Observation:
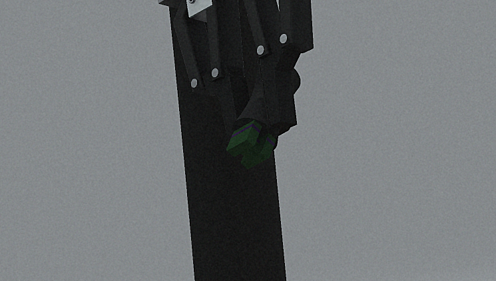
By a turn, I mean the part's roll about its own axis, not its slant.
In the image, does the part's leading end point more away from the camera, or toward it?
toward
